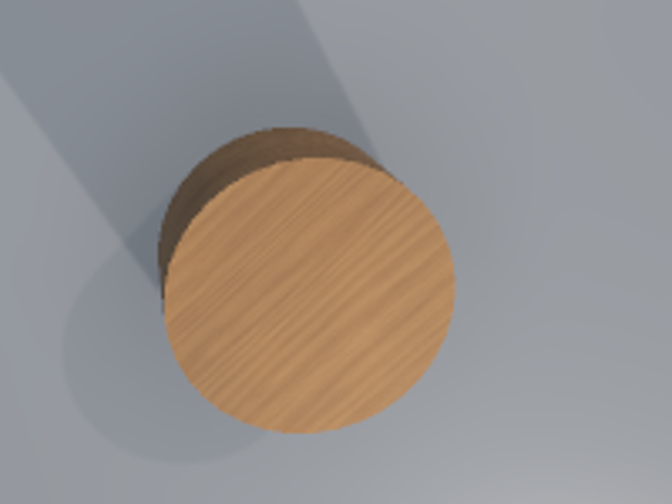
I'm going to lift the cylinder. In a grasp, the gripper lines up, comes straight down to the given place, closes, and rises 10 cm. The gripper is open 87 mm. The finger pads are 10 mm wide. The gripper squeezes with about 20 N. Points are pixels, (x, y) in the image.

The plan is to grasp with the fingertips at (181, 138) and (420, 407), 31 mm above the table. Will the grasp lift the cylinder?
Yes.
